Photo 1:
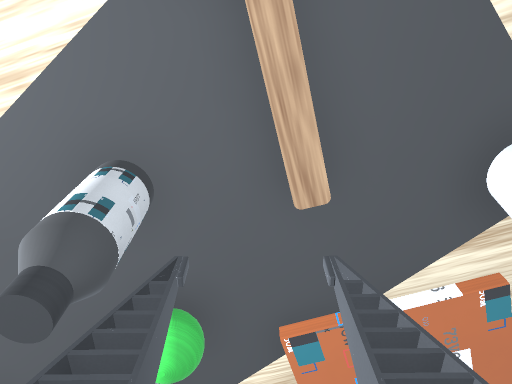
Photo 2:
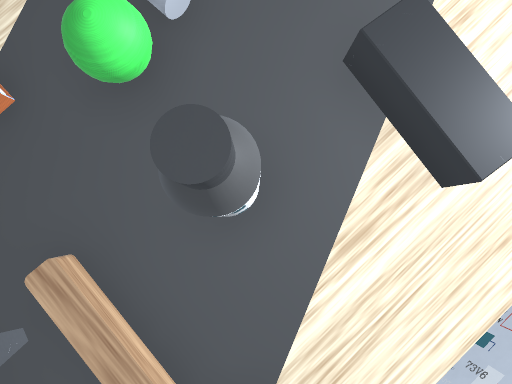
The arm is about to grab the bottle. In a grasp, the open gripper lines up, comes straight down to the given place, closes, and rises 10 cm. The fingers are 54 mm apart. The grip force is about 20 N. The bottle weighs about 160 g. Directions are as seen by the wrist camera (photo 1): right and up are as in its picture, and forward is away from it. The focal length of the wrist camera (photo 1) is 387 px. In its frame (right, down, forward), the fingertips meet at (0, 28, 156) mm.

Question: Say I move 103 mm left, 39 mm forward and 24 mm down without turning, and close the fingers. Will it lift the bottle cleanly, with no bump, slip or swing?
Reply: Yes

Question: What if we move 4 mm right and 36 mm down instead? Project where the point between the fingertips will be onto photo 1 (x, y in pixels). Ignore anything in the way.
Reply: (265, 349)

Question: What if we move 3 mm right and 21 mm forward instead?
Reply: (262, 252)

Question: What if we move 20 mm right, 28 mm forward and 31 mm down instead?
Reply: (297, 315)

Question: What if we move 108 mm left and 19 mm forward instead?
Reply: (16, 252)
